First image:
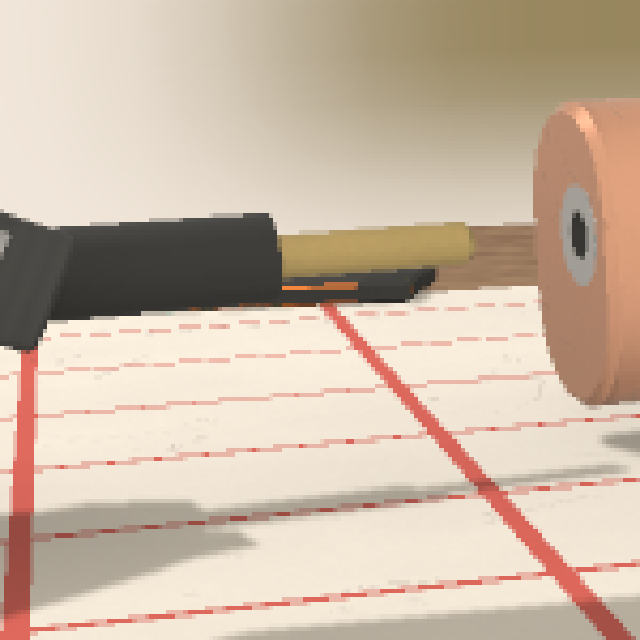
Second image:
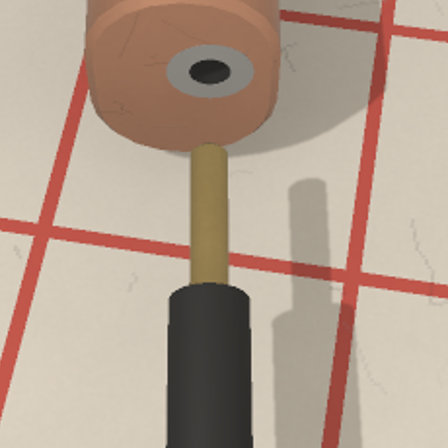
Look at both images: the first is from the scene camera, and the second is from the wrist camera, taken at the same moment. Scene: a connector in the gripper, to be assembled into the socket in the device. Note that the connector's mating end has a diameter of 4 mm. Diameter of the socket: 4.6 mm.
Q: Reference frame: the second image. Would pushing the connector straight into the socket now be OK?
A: Yes. It's lined up and straight, so push it straight in.
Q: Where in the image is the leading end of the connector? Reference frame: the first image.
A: (470, 242)
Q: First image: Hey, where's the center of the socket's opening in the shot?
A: (579, 235)
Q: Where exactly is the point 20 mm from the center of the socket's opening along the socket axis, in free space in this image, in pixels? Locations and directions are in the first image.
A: (365, 251)
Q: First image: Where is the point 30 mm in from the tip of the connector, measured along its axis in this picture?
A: (127, 269)
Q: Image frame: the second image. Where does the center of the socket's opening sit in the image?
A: (210, 71)
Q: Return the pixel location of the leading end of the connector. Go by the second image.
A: (209, 149)
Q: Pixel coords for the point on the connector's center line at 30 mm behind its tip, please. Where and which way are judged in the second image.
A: (209, 414)
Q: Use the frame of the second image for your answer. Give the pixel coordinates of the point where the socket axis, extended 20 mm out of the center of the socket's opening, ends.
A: (210, 229)
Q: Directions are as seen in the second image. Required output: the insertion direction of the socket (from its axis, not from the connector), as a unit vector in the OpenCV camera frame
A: [0.00, -0.88, 0.48]
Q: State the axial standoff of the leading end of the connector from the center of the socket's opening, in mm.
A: 10.3 mm
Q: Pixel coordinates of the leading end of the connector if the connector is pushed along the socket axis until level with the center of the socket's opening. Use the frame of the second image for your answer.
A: (209, 71)
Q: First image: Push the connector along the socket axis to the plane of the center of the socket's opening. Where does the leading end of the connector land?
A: (578, 233)
